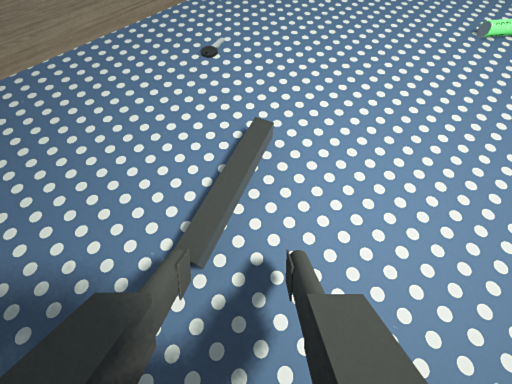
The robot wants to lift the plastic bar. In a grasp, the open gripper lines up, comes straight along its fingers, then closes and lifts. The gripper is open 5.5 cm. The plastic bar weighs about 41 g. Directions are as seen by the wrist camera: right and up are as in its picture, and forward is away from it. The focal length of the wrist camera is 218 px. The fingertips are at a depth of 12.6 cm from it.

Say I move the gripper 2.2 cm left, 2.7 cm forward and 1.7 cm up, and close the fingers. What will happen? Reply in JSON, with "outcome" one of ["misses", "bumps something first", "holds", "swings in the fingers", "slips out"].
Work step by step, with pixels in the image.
Open fingertips: (170, 227) and (248, 228)
Their height above the table: 1.3 cm
Way in: clear.
The fingers overlap it by 1.7 cm from their tips.
Width at the pads: 2.8 cm
Once gripped, the pads press on it head-on.
Weight: about 41 g
Center of mass: (232, 183)
The pads can hold that.
Answer: {"outcome": "holds"}
